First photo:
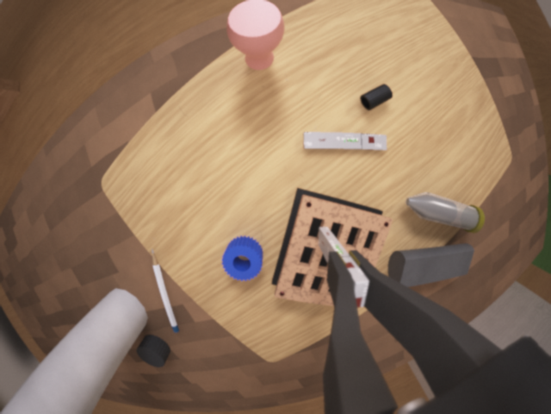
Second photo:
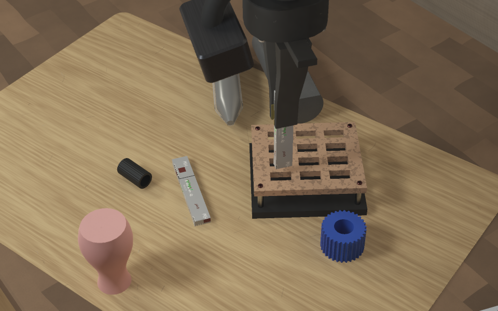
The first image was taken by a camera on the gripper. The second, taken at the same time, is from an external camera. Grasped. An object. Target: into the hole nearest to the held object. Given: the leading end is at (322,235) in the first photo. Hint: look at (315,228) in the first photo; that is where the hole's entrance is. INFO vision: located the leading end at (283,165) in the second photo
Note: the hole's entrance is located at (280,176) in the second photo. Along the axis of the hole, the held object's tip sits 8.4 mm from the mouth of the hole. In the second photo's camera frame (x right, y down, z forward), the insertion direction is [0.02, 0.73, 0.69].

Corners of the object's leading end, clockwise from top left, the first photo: (318,227), (327,226), (326,244), (318,244)
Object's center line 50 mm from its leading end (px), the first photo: (341,265)
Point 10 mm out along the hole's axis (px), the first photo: (318,233)
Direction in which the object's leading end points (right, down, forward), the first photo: [0.00, -0.22, 0.98]
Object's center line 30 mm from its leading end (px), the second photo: (283,138)
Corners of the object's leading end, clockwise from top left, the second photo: (273,164), (289,161), (292,166), (276,169)
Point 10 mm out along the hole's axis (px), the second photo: (281,167)
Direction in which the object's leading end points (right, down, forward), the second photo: [0.02, 0.73, 0.69]
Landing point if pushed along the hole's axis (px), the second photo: (282,172)
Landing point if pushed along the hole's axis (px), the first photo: (320,232)
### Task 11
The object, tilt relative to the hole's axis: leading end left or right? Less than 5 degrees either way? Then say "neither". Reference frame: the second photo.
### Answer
neither
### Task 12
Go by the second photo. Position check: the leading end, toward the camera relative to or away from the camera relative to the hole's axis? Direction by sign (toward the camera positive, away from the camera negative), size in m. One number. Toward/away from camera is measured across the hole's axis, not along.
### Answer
-0.0045
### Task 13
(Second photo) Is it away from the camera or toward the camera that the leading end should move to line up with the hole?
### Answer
Toward
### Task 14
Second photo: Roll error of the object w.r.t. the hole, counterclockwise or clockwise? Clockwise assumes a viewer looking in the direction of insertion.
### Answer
Counterclockwise
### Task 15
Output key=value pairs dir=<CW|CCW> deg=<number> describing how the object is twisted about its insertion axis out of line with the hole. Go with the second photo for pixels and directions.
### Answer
dir=CCW deg=15
